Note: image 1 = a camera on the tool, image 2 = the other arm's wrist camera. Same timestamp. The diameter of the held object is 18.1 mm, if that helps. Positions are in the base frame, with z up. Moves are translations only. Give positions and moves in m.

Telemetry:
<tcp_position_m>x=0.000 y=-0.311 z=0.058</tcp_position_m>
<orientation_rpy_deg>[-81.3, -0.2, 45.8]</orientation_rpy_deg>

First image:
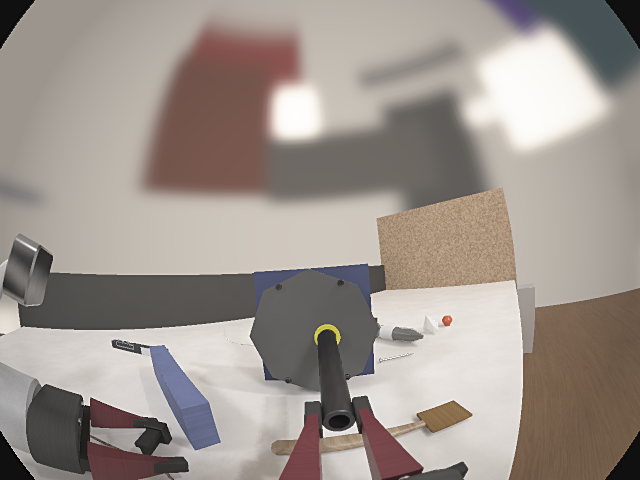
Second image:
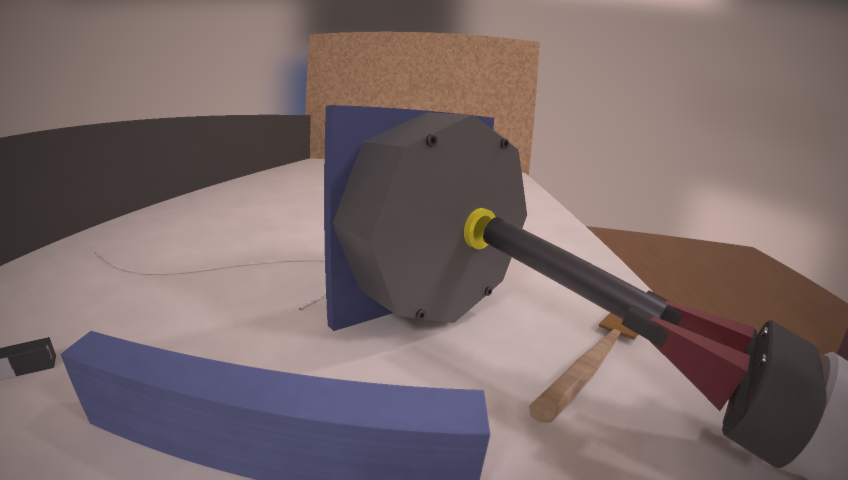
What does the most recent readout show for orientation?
[-81.3, -0.2, 45.8]
